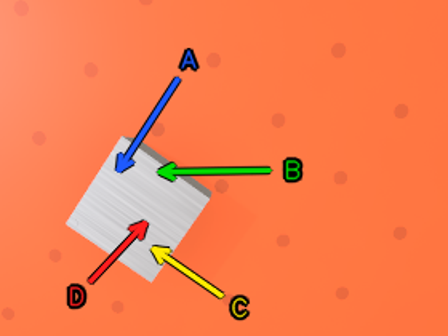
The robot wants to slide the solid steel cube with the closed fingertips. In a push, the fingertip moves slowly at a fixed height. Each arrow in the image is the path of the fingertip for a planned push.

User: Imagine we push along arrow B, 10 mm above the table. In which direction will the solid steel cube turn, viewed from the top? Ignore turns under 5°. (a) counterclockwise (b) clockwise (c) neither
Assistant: a
